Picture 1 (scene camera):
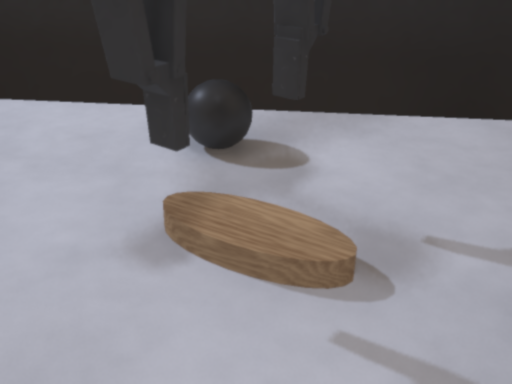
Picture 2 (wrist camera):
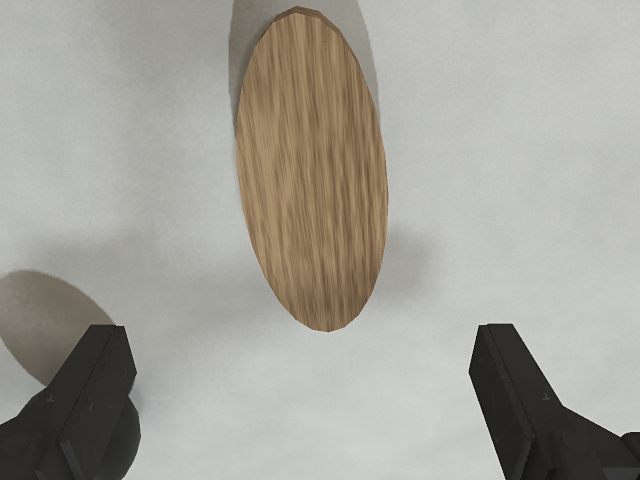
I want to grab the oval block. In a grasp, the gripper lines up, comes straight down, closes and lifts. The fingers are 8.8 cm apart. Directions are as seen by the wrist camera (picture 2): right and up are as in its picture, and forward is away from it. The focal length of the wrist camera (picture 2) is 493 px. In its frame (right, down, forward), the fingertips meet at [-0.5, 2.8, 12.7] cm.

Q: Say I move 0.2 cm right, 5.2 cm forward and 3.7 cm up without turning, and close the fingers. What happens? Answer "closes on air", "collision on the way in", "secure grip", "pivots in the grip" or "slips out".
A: secure grip

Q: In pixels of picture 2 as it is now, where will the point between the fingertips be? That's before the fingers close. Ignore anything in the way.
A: [314, 216]

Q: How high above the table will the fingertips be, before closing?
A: 0.8 cm

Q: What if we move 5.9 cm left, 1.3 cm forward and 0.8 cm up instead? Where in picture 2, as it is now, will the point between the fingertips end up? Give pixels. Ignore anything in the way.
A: [94, 310]

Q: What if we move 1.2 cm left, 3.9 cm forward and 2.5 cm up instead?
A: [270, 249]
